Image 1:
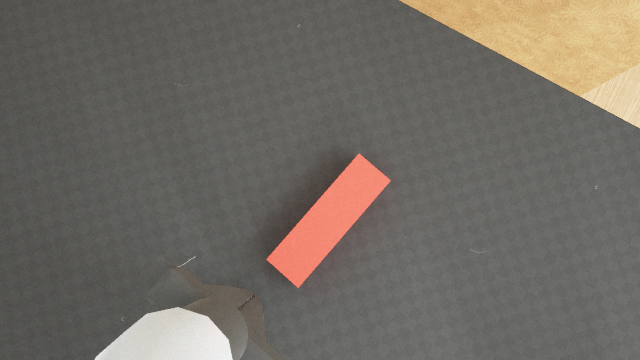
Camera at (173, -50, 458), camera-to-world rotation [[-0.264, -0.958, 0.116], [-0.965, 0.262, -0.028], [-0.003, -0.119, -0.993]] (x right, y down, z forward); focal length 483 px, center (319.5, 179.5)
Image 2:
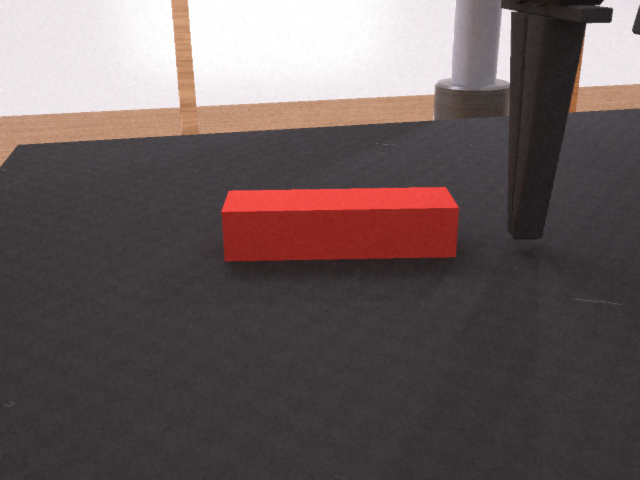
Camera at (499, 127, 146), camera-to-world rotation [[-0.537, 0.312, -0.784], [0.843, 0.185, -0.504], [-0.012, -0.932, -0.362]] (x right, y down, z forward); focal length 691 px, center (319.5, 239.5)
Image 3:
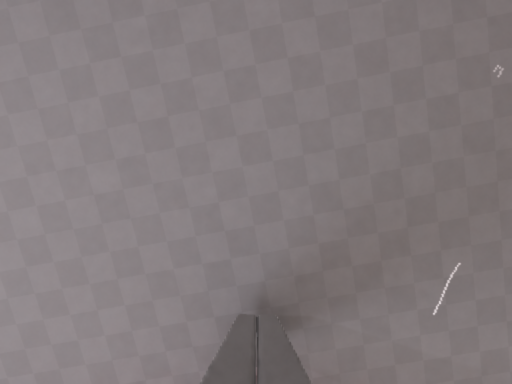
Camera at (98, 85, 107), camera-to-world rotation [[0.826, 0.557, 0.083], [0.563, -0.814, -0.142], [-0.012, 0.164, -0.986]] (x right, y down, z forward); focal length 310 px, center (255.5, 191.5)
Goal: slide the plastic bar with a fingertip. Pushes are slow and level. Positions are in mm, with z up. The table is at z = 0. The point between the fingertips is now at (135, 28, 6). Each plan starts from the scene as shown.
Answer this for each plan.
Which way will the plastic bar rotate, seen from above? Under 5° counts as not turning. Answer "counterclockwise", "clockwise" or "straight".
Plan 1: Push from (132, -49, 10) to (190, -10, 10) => clockwise
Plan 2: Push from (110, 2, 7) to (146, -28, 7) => straight
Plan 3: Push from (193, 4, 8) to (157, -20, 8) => counterclockwise
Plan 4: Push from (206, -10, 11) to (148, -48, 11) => counterclockwise
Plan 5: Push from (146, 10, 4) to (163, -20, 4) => straight
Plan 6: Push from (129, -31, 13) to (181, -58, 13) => clockwise
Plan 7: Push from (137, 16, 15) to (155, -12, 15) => straight
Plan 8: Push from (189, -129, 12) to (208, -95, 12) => counterclockwise
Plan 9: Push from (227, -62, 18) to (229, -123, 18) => clockwise
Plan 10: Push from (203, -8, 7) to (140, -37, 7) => counterclockwise
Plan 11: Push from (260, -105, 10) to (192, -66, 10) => clockwise
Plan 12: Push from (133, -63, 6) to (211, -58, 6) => clockwise
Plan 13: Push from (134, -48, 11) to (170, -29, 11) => clockwise
